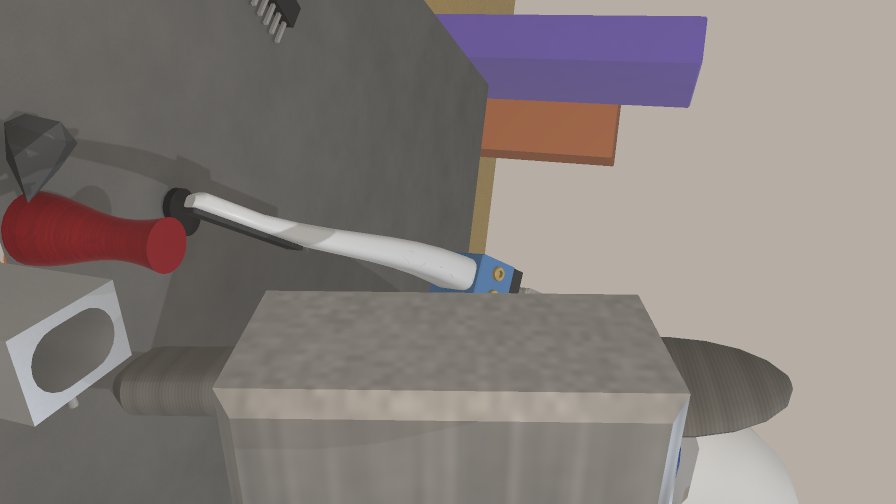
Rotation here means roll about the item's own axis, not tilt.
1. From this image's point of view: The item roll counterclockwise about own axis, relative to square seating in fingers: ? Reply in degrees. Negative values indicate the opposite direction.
-1
